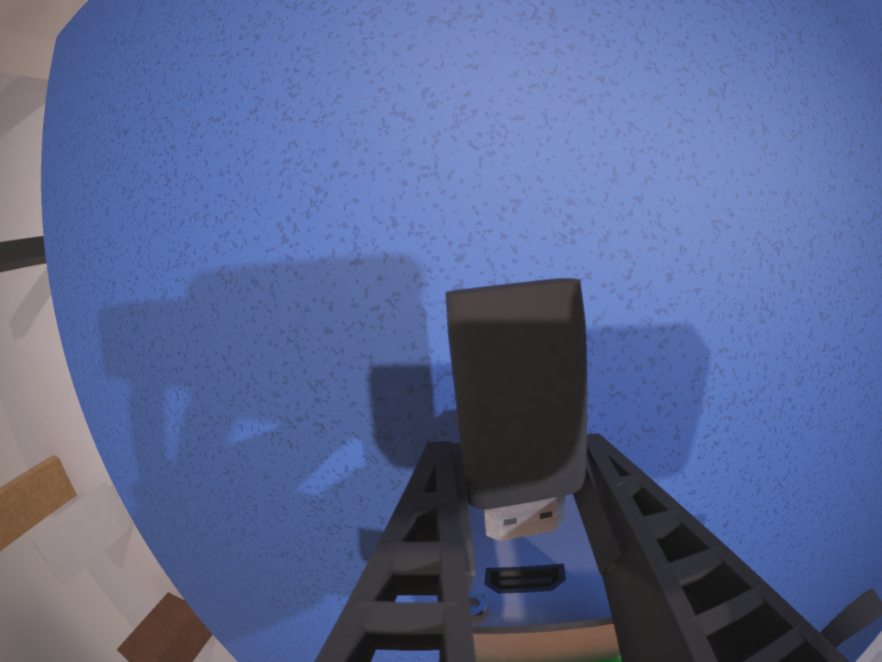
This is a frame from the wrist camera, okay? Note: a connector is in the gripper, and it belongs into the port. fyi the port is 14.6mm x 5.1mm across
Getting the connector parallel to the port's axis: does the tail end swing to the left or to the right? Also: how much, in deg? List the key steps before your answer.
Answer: Leading end at [525, 528]
30 mm back along its center line: [519, 369]
If it were straight, that would be at [517, 373]
The difference has a component of 2.9 px to the right
At about 6.95 px/mm, that's 2.9 / 6.95 = 0.4 mm
Its tail end leans asin(0.4 / 30) = 1° that way, so its leading end points to the left
=> left, 1°

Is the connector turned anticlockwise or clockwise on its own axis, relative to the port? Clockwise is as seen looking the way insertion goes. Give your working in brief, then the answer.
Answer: Across its leading end, its midline runs from [486, 535] to [563, 521]
Matched to the port, that would run from [486, 530] to [564, 525]
So it's rolled about 11° anticlockwise
=> anticlockwise

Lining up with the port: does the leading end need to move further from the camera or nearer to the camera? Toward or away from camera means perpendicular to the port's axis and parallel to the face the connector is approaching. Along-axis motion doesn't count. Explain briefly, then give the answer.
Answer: Leading end at [525, 528], port at [525, 579]
Gap along the axis ≈ 17.3 mm
Pushed straight in, it lands at [525, 585]
Its miss has a component of 5.8 px nearer to the camera
Scale that way ≈ 3.61 px/mm
Offset = 5.8 / 3.61 = 1.6 mm
=> further

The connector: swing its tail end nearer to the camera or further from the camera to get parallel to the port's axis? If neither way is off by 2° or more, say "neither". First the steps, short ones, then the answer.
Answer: Leading end at [525, 528]
30 mm back along its center line: [519, 369]
If it were straight, that would be at [517, 373]
The difference has a component of 4.1 px further from the camera
At about 2.49 px/mm, that's 4.1 / 2.49 = 1.6 mm
Its tail end leans asin(1.6 / 30) = 3° that way, so its leading end points nearer to the camera
=> nearer
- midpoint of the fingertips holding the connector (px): [514, 454]
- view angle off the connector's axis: 48°
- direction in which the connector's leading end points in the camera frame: [0.13, 0.98, 0.16]
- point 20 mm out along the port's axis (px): [524, 512]
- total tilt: 3°
